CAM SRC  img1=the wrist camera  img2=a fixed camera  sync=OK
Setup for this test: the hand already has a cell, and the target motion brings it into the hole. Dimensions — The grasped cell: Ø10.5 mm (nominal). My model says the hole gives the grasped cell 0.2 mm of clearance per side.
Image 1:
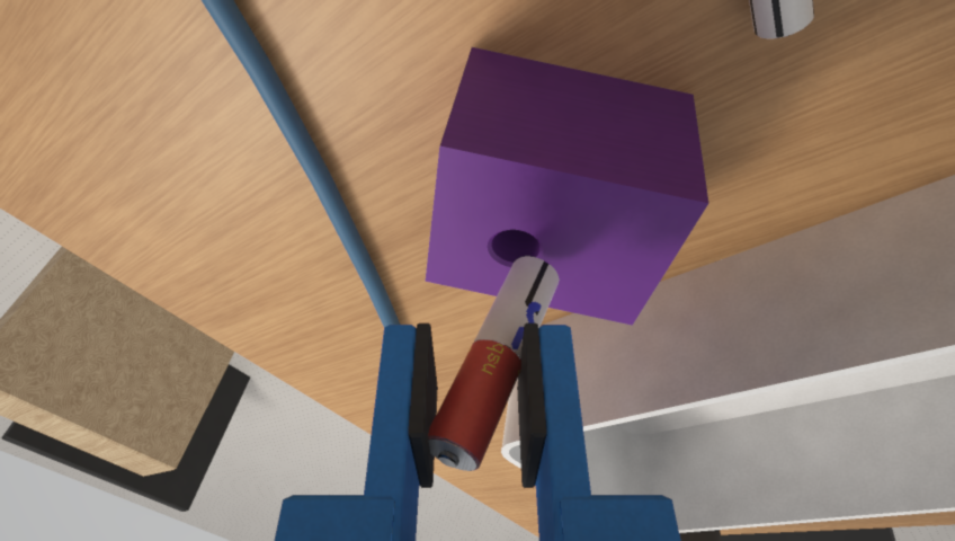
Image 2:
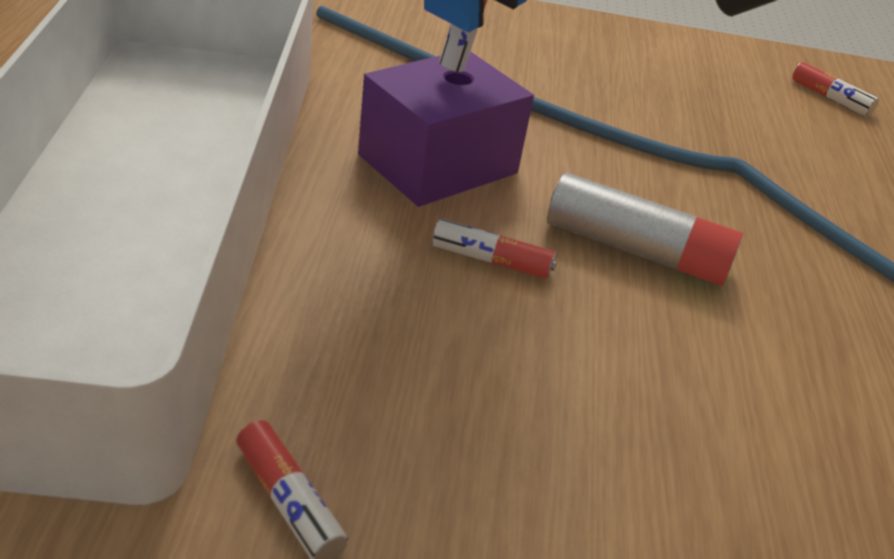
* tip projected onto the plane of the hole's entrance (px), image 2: [449, 80]
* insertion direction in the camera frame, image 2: [-0.13, 0.76, 0.64]
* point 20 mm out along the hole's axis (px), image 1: [503, 323]
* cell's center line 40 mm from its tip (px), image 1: [460, 434]
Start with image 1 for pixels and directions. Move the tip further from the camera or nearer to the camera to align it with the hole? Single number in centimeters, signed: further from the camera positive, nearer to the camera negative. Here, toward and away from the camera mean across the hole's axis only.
0.0
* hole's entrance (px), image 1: [515, 249]
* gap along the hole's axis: 0.6 cm
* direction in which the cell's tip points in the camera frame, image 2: [-0.30, 0.82, 0.48]
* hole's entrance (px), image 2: [458, 77]
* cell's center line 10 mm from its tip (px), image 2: [459, 42]
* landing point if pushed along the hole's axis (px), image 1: [538, 252]
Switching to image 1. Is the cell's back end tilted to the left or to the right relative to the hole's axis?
left
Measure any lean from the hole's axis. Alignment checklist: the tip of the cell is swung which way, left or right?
right
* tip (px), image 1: [535, 273]
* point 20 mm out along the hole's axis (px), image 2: [465, 30]
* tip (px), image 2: [451, 66]
